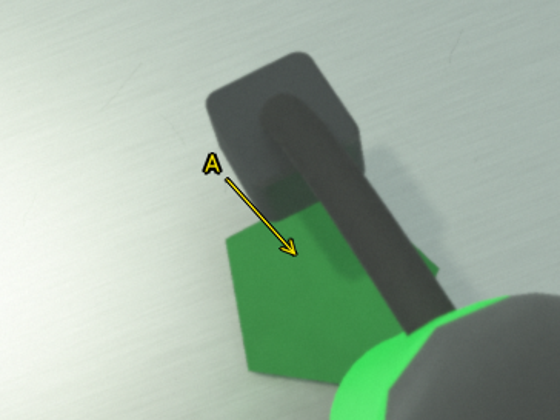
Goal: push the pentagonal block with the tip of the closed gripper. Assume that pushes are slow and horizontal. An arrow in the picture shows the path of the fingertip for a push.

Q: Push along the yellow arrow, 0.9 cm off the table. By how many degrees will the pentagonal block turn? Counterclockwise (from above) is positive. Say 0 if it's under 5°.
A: 0
